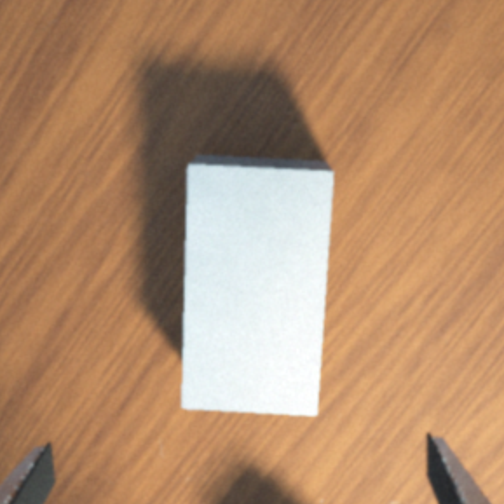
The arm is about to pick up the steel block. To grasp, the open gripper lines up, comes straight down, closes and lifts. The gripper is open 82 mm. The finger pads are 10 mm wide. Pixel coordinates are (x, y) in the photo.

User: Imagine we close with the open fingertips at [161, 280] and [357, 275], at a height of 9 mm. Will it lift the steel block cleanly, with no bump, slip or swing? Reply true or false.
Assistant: true
